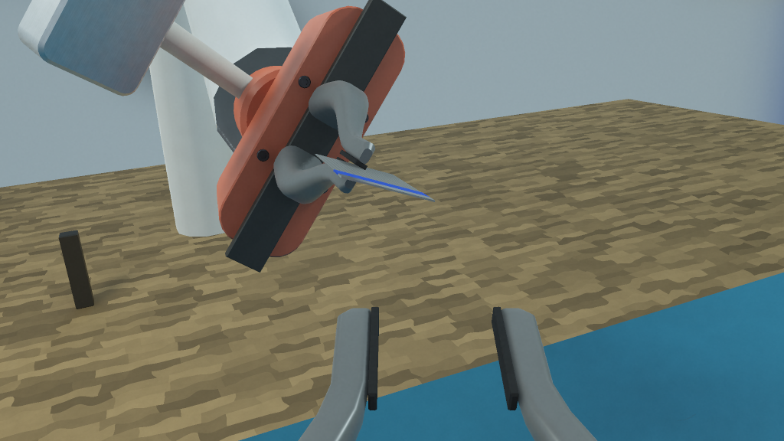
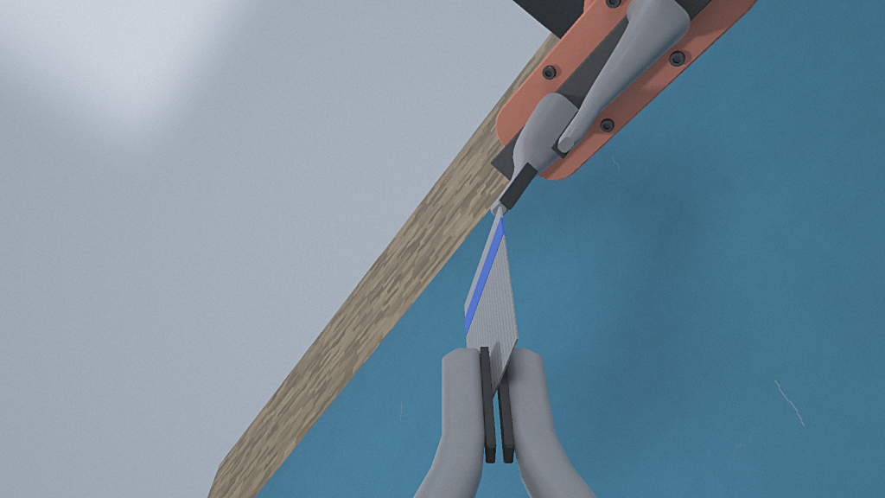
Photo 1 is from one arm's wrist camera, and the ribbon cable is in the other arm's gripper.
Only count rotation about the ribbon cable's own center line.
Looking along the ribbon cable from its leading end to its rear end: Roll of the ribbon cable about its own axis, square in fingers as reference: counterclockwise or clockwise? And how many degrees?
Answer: counterclockwise, 14°
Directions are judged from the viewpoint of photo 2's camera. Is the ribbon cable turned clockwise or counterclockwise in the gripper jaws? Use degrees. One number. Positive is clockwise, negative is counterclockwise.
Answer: 14
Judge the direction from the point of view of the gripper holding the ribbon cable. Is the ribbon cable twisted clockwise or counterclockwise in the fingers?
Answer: clockwise
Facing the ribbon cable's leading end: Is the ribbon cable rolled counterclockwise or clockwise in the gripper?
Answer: counterclockwise
